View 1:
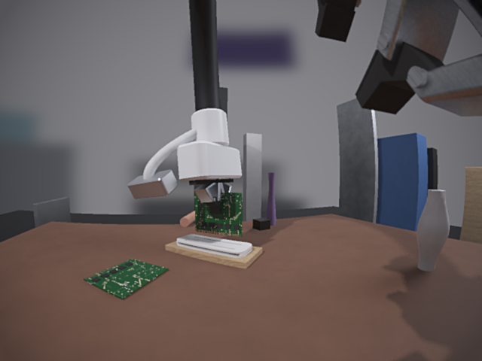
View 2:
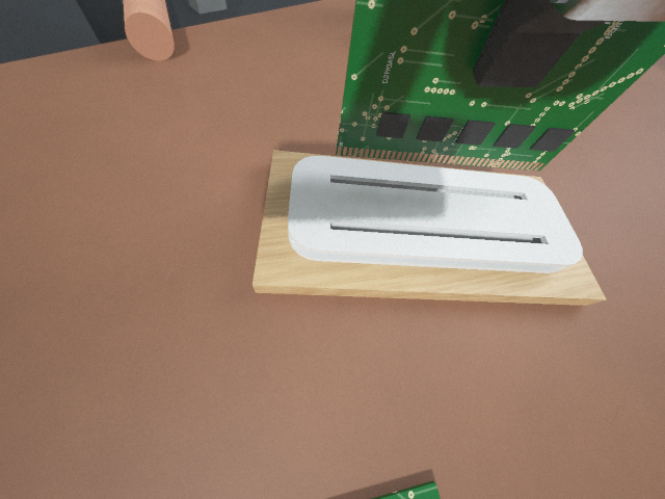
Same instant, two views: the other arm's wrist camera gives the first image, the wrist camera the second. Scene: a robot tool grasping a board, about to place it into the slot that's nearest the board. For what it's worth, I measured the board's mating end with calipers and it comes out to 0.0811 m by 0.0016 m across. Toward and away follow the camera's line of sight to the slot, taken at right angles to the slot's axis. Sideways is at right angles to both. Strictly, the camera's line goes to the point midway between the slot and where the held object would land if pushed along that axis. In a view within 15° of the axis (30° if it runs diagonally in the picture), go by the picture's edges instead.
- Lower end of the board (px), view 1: [217, 234]
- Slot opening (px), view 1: [216, 240]
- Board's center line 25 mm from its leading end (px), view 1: [217, 218]
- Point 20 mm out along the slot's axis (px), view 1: [215, 227]
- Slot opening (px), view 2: [432, 187]
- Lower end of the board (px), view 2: [440, 162]
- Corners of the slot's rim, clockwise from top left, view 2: [330, 174], [524, 192], [527, 200], [330, 182]
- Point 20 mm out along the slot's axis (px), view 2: [461, 146]
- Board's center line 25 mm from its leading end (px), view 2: [480, 95]
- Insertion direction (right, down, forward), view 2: [-0.13, 0.47, 0.87]
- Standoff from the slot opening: 8.8 mm
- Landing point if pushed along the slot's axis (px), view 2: [430, 178]
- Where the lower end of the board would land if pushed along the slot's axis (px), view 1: [217, 239]
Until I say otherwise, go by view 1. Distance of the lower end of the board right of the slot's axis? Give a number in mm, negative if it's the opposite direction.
2.4
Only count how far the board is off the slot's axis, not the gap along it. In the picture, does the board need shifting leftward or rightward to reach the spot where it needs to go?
It needs shifting leftward.
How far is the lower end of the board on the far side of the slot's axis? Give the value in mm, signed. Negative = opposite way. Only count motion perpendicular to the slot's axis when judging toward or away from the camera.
4.3
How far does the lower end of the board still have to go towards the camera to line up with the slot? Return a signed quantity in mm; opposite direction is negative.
4.3
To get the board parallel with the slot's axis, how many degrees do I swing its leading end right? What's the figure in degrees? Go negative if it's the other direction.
-0.9
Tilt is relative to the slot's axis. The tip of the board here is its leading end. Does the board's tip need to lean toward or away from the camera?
It needs to lean away from the camera.
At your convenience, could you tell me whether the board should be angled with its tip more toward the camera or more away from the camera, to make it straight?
Away
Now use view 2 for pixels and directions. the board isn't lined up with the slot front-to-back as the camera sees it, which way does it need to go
forward, toward the camera
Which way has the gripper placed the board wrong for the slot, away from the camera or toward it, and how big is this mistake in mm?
Away from the camera, 4.0 mm.
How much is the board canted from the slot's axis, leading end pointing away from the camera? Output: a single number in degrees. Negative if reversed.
0.0
